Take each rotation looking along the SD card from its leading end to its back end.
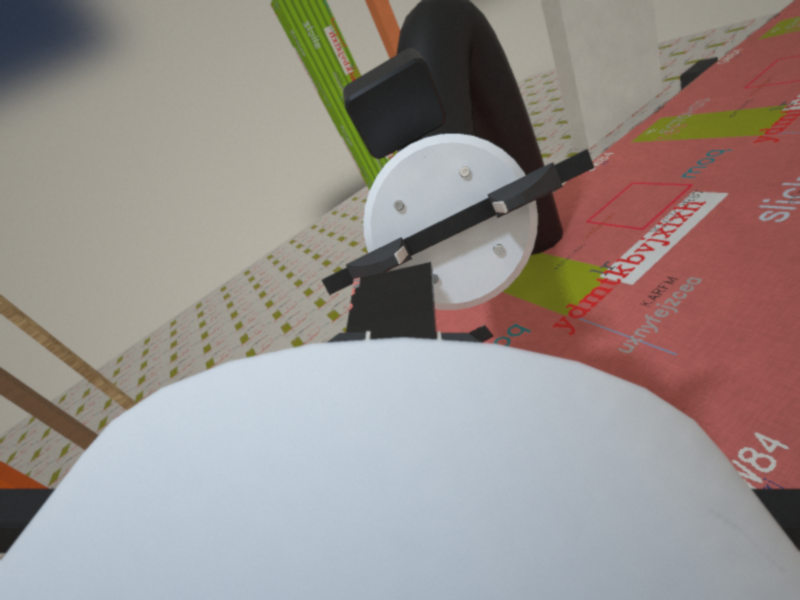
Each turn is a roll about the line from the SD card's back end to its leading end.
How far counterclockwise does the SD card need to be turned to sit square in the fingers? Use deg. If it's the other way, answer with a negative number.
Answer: 16.7
